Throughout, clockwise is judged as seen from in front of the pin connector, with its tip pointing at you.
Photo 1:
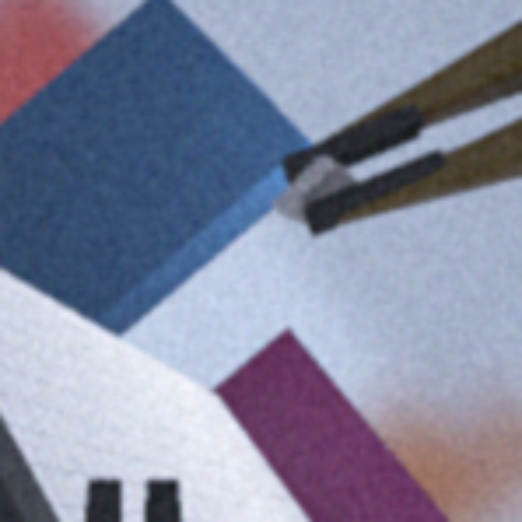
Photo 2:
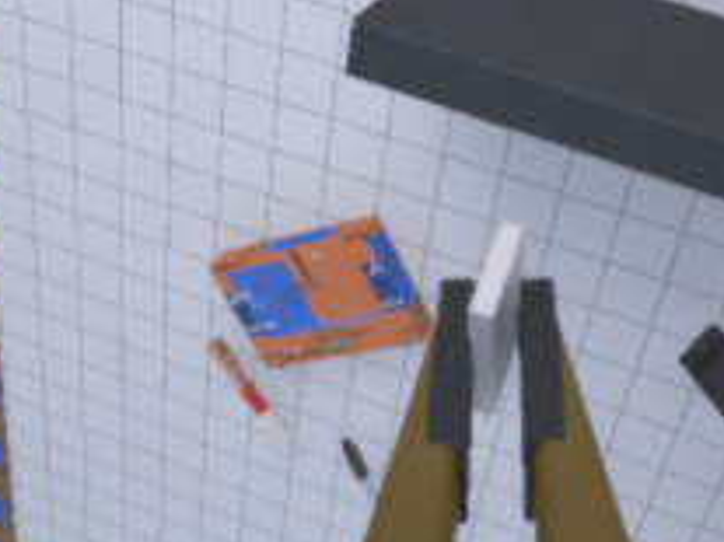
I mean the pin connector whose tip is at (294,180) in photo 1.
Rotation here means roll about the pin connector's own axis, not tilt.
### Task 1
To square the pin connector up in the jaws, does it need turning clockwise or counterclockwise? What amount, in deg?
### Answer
17 deg clockwise
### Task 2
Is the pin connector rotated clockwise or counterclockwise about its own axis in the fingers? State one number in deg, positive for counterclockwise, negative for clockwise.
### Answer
17
